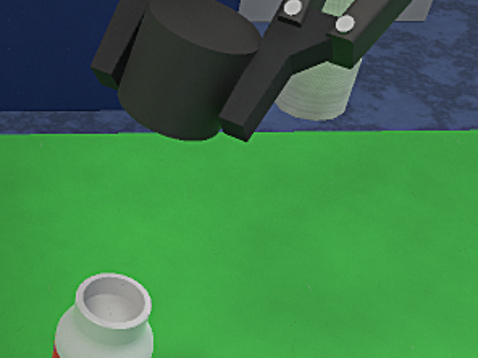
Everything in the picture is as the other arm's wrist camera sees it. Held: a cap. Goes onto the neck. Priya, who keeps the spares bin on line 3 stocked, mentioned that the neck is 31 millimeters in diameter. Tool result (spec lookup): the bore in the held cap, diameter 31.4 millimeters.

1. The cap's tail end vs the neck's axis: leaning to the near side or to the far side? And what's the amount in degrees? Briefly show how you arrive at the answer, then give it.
If it were straight, the cap would be seen about 59° from end-on
It's seen about 63° from end-on
Its tail end leans 63 - 59 = 4° to the far side, so its leading end points to the near side
So: far side, 4°
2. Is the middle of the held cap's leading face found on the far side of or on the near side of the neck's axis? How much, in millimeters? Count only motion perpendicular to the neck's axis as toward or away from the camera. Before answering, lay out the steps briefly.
Leading end at [169, 108], neck at [114, 299]
Gap along the axis ≈ 87.9 mm
Pushed straight on, it lands at [121, 301]
Its miss has a component of 0.8 px to the near side
Scale that way ≈ 1.77 px/mm
Offset = 0.8 / 1.77 = 0.5 mm
So: near side, 0.5 mm
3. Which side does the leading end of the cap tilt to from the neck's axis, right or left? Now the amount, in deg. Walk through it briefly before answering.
Leading end at [169, 108]
20 mm back along its center line: [194, 48]
If it were straight, that would be at [184, 47]
The difference has a component of 10.1 px right
At about 3.45 px/mm, that's 10.1 / 3.45 = 2.9 mm
Its tail end leans asin(2.9 / 20) = 8° that way, so its leading end points left
So: left, 8°
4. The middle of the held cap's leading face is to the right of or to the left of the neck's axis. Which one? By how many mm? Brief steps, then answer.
Leading end at [169, 108], neck at [114, 299]
Gap along the axis ≈ 87.9 mm
Pushed straight on, it lands at [121, 301]
Its miss has a component of 7.9 px right
Scale that way ≈ 2.48 px/mm
Offset = 7.9 / 2.48 = 3.2 mm
So: right, 3.2 mm
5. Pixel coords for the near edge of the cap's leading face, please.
[163, 136]
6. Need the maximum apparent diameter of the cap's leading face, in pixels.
109 px
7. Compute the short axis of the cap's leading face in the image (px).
53 px
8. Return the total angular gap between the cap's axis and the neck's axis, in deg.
9°
